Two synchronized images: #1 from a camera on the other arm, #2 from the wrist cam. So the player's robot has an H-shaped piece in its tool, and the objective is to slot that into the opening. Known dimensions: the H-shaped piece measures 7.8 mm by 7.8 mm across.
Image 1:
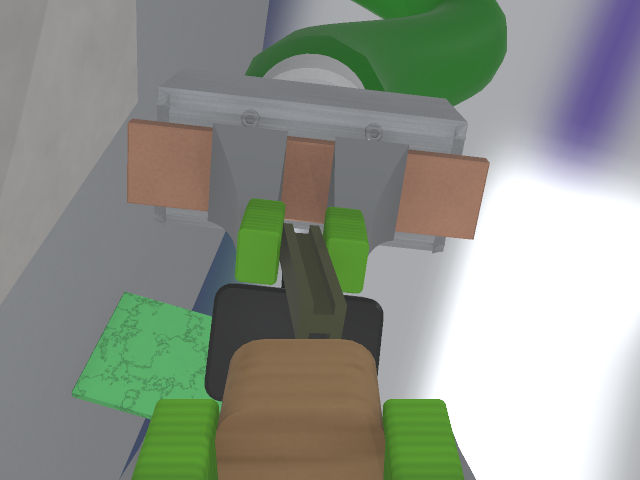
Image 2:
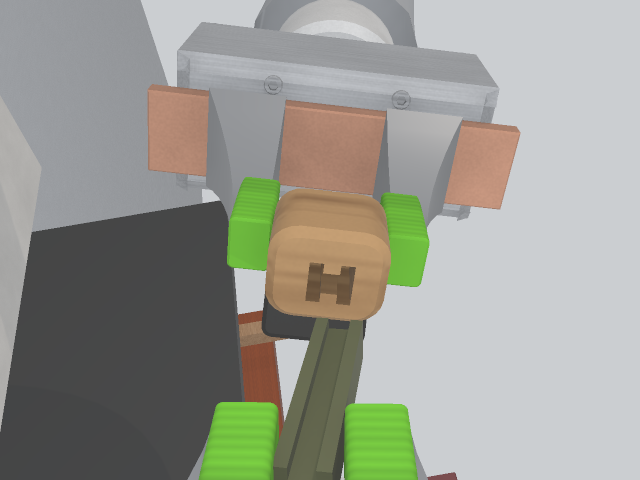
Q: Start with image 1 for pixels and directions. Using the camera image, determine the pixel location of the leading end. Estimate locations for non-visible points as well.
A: (321, 324)

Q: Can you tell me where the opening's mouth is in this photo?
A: (307, 381)

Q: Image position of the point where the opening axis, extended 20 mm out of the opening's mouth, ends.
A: (309, 313)

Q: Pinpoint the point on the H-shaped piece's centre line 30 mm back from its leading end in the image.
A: (300, 248)

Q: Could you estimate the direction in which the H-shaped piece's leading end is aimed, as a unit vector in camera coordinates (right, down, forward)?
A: [0.14, 0.42, -0.89]

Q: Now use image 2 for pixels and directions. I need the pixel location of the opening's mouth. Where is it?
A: (330, 284)

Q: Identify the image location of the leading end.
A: (340, 338)

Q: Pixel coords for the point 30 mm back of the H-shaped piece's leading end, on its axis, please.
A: (307, 471)

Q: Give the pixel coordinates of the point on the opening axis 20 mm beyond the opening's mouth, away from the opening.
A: (328, 352)

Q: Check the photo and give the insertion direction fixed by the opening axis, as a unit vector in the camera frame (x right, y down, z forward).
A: [0.03, -0.49, 0.87]

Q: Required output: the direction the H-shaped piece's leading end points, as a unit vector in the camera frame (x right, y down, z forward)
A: [0.17, -0.46, 0.87]

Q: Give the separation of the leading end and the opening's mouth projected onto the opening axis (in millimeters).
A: 12.3 mm

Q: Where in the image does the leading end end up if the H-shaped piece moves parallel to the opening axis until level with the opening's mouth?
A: (340, 297)

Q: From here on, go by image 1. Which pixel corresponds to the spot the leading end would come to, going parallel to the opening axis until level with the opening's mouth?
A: (321, 366)

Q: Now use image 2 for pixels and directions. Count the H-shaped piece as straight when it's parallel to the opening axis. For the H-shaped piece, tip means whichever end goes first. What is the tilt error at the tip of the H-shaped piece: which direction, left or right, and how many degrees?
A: Right, 8°

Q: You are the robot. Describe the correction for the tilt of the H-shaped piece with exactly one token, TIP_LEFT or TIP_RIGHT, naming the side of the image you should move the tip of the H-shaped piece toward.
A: TIP_LEFT

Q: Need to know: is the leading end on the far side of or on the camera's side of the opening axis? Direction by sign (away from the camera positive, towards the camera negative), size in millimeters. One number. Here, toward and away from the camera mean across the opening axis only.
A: +2.9

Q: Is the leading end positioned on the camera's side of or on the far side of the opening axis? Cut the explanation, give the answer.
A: far side

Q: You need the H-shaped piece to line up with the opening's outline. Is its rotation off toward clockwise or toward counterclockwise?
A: It's off toward counterclockwise.

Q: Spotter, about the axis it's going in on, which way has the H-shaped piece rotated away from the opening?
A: Counterclockwise

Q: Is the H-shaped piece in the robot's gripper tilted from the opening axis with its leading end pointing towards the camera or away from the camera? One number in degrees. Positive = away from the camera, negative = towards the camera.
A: +1

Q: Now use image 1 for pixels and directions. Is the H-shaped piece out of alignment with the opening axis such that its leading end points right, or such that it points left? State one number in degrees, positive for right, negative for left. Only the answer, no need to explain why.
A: +8

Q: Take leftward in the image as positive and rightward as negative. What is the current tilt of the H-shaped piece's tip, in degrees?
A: -8°
